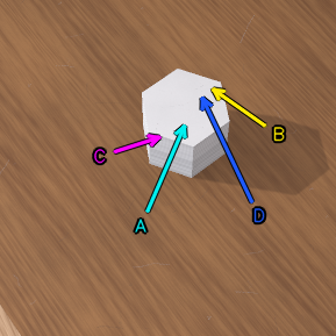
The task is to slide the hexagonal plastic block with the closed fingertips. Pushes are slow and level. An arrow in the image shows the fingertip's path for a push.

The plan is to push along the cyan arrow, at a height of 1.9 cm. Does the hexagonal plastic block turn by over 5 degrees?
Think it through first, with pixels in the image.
The push goes from [147, 210] to [184, 126].
In the image, it goes mostly up.
The center of mass is at [184, 123].
The push's line passes through the center of mass.
Pushing up, through the center of mass, slides it with almost no turn.
Answer: No
